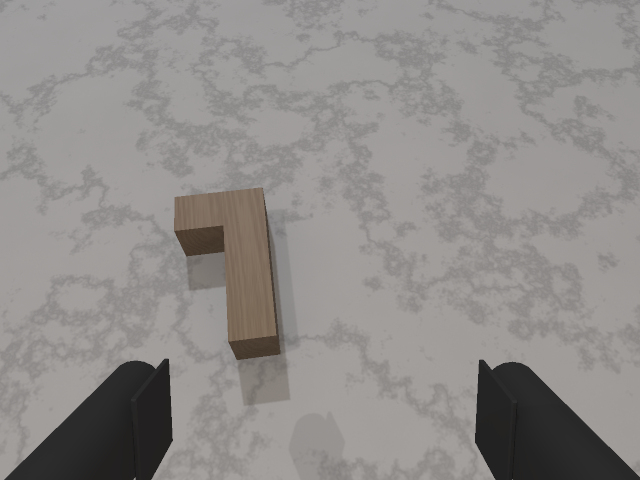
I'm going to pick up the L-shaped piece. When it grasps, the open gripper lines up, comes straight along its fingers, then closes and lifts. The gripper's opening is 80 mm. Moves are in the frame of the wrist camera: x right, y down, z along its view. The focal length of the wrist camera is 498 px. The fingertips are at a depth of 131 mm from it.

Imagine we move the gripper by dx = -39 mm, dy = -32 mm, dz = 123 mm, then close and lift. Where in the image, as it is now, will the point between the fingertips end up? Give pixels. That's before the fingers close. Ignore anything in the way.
[245, 260]

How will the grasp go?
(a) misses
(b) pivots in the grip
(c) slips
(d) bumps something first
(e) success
e
